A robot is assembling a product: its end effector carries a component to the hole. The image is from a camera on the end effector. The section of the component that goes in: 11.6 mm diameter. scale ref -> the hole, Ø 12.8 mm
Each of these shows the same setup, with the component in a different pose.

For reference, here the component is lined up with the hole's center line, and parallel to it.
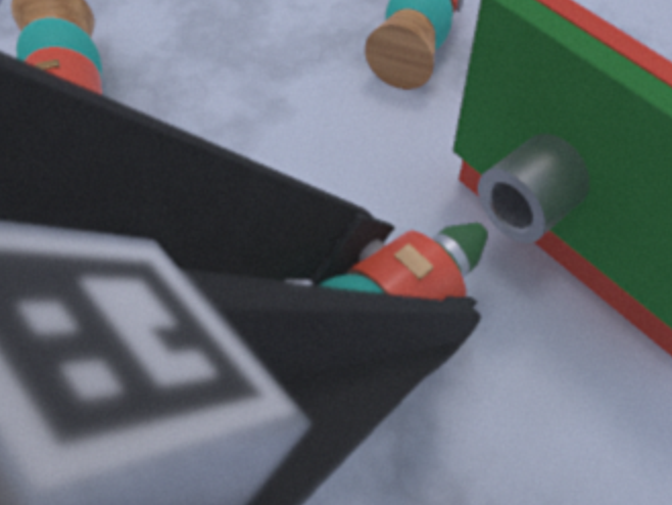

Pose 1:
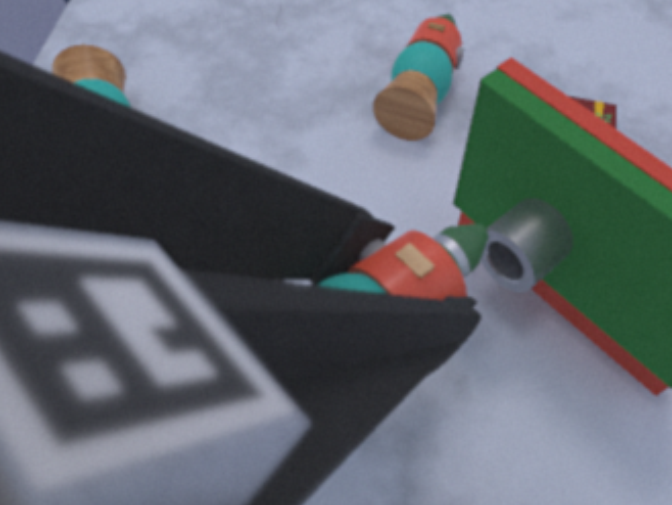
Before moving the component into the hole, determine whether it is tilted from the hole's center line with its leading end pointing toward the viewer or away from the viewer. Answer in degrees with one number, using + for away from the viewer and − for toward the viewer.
0

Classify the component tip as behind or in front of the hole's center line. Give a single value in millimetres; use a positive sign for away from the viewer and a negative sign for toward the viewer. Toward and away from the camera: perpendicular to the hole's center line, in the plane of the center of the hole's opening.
-20

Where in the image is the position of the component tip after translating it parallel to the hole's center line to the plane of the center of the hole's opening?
(514, 205)

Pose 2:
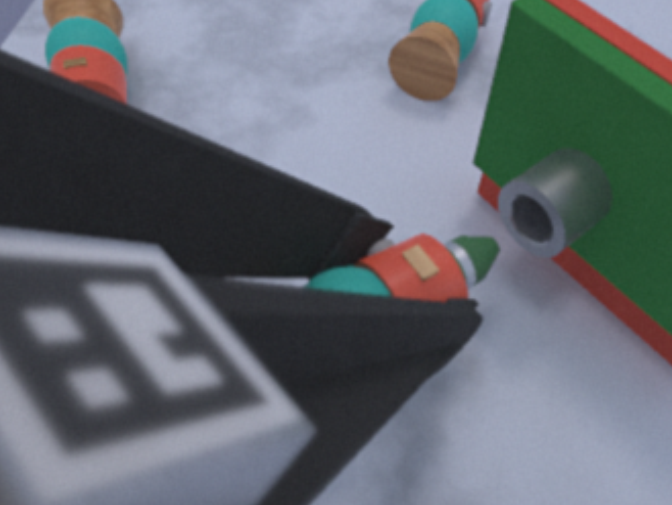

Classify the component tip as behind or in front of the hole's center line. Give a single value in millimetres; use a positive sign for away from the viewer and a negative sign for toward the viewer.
+2

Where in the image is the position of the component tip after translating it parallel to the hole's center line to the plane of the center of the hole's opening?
(524, 222)

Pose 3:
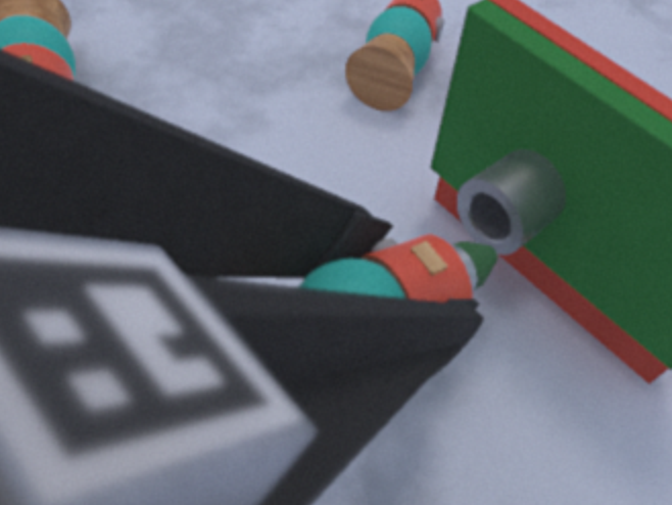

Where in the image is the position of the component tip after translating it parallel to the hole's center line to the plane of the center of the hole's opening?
(505, 243)

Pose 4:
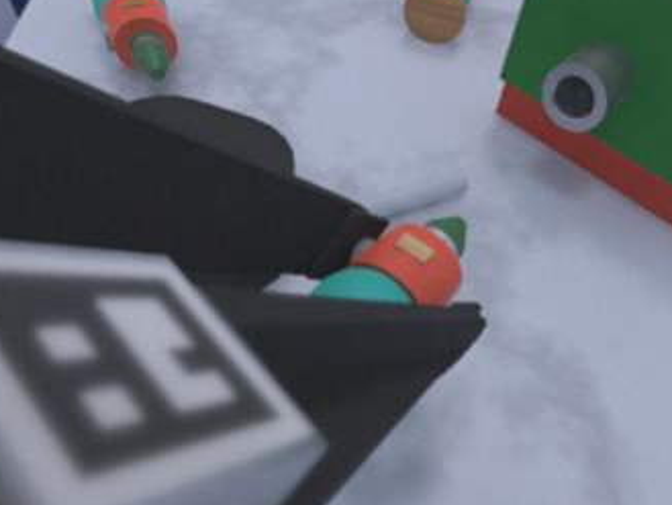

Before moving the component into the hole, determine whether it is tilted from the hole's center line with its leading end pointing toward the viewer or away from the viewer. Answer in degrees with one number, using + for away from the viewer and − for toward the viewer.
+5

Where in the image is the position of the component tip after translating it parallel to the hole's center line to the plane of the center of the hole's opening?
(582, 114)

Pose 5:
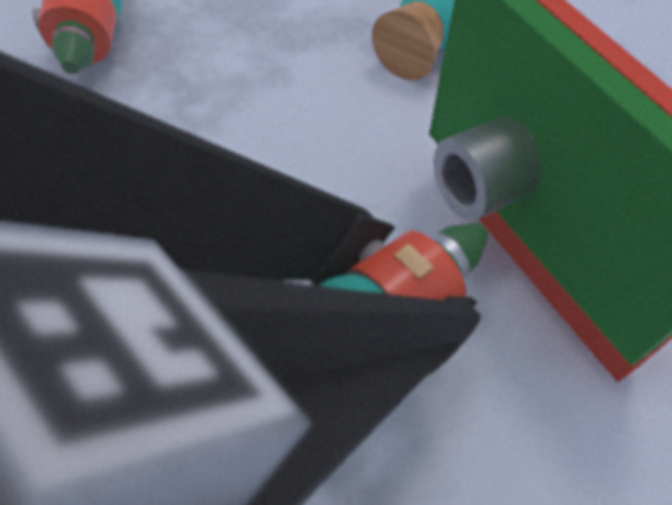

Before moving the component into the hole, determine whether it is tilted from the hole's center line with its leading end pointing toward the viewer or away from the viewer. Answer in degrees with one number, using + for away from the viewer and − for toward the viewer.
+2

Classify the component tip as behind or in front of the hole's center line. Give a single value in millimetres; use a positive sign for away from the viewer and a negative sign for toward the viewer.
-4

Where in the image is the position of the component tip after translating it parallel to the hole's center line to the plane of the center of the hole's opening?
(487, 227)
